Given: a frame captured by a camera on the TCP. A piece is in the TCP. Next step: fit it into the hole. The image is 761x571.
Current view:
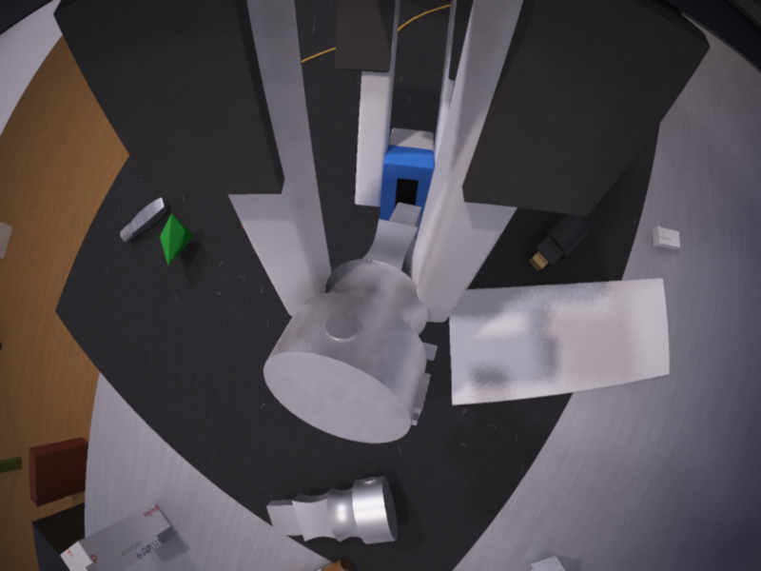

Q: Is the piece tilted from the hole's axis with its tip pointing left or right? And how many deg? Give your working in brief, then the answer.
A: Tip at (407, 228)
50 mm back along its center line: (369, 321)
If it were straight, that would be at (398, 328)
The difference has a component of 29.5 px left
At about 3.41 px/mm, that's 29.5 / 3.41 = 8.7 mm
Its rear end leans asin(8.7 / 50) = 10° that way, so its tip points right
Final answer: Right, 10 deg

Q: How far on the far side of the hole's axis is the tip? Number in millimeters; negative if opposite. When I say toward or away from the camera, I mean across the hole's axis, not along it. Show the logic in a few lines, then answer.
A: Tip at (407, 228), hole at (405, 201)
Gap along the axis ≈ 24.6 mm
Pushed straight in, it lands at (409, 197)
Its miss has a component of 5.1 px closer to the camera
Scale that way ≈ 1.87 px/mm
Offset = 5.1 / 1.87 = 2.7 mm
Final answer: -2.7

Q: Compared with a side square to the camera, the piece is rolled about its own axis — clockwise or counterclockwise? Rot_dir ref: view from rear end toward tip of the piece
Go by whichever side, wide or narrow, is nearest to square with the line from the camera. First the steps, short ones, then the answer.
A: Across its tip, its midline runs from (396, 226) to (417, 230)
Square to the camera, that would run from (397, 224) to (417, 232)
So it's rolled about 12° counterclockwise
Final answer: Counterclockwise

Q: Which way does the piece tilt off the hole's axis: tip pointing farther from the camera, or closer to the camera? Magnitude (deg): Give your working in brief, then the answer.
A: If it were straight, the piece would be seen about 36° from end-on
It's seen about 35° from end-on
Its rear end leans 36 - 35 = 1° closer to the camera, so its tip points farther from the camera
Final answer: Farther, 1 deg
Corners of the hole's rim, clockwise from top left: (397, 177), (418, 180), (413, 223), (393, 221)
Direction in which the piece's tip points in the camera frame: [0.28, -0.66, 0.70]
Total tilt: 10 deg
